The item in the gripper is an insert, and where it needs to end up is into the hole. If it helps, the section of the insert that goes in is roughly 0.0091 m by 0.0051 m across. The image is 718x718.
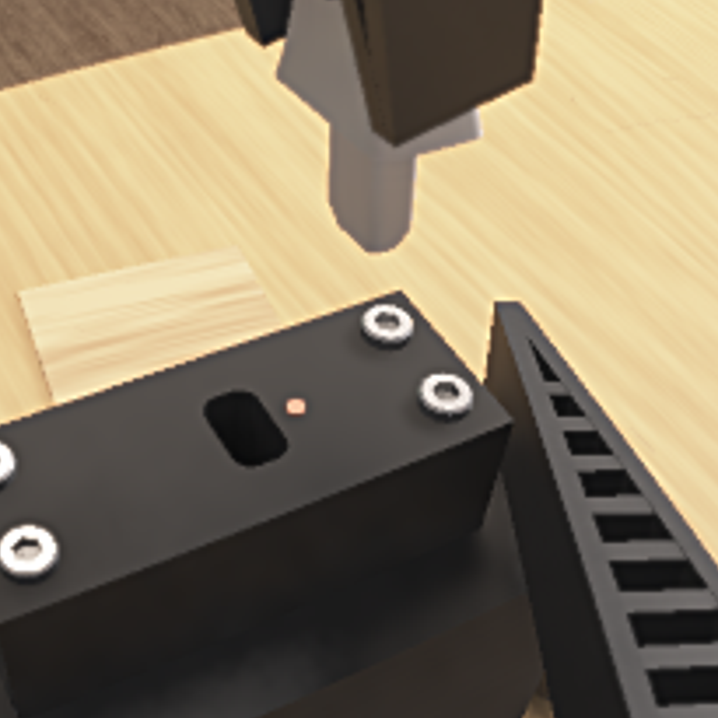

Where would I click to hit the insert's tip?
(367, 233)

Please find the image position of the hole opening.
(245, 427)

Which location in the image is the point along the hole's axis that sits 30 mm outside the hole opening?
(257, 196)

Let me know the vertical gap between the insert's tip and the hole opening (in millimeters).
21.5 mm

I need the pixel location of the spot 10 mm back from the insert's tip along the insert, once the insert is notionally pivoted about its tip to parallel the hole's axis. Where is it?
(378, 147)

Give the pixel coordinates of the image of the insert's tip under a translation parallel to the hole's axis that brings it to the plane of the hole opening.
(346, 388)

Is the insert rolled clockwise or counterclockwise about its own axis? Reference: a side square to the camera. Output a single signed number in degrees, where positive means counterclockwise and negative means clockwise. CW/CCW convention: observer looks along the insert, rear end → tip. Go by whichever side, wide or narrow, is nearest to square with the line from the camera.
34.1

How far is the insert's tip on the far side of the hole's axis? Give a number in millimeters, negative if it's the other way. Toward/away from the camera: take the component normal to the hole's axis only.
7.0

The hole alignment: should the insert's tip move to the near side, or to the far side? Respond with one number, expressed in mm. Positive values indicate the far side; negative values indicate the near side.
-7.0

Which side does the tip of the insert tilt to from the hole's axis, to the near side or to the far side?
Near side
